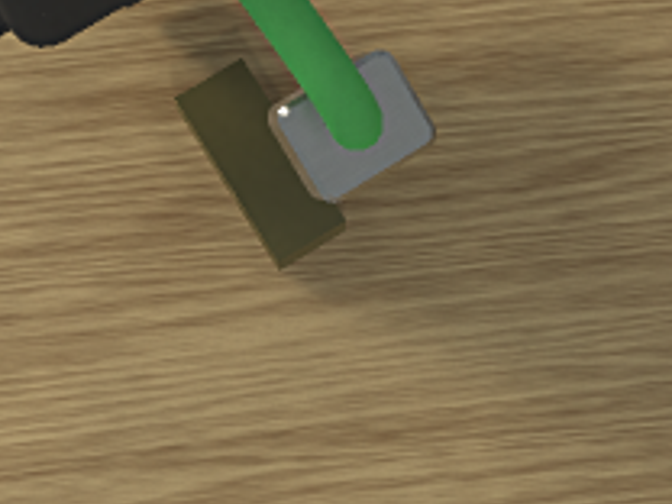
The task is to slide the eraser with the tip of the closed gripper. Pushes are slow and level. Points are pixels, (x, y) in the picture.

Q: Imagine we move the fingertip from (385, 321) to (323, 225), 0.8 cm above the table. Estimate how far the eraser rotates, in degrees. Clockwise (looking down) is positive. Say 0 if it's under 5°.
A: 0
